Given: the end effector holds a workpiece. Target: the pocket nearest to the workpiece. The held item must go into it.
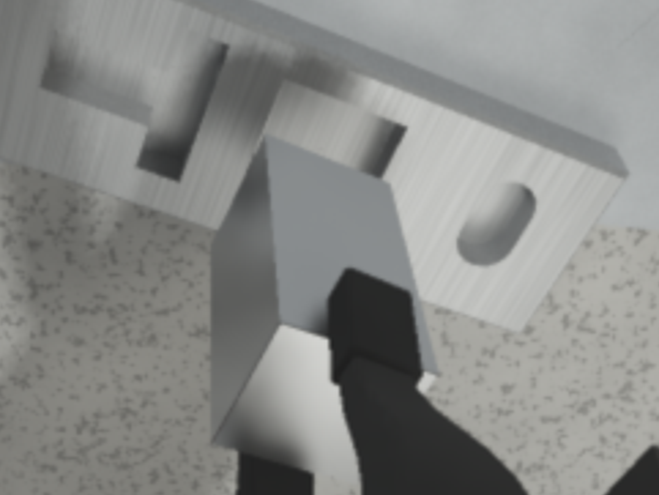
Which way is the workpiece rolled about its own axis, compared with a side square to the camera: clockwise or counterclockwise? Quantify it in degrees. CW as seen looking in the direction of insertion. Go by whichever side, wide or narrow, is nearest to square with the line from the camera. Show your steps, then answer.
Across its leading end, its midline runs from (237, 190) to (358, 235)
Square to the camera, that would run from (232, 221) to (366, 205)
So it's rolled about 31° clockwise
Final answer: 31° clockwise
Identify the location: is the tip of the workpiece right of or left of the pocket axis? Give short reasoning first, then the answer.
Leading end at (299, 213), pocket at (321, 160)
Gap along the axis ≈ 26.8 mm
Pushed straight in, it lands at (298, 154)
Its miss has a component of 22.8 px left
Scale that way ≈ 4.33 px/mm
Offset = 22.8 / 4.33 = 5.3 mm
Final answer: left
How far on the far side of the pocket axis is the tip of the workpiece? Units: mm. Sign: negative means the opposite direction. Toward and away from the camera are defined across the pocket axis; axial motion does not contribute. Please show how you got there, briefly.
Leading end at (299, 213), pocket at (321, 160)
Gap along the axis ≈ 26.8 mm
Pushed straight in, it lands at (298, 154)
Its miss has a component of 7.5 px towards the camera
Scale that way ≈ 3.94 px/mm
Offset = 7.5 / 3.94 = 1.9 mm
Final answer: -1.9
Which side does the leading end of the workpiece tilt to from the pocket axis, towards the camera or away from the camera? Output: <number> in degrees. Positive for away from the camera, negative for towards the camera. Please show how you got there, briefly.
Leading end at (299, 213)
50 mm back along its center line: (317, 369)
If it were straight, that would be at (302, 362)
The difference has a component of 7.9 px away from the camera
At about 4.53 px/mm, that's 7.9 / 4.53 = 1.7 mm
Its back end leans asin(1.7 / 50) = 2° that way, so its leading end points towards the camera
Final answer: -2
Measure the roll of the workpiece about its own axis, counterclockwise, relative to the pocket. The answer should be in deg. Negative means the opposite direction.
-3
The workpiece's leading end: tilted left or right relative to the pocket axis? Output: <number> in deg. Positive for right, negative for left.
-3
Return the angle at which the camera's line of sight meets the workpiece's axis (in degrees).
32
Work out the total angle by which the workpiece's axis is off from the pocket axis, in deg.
4
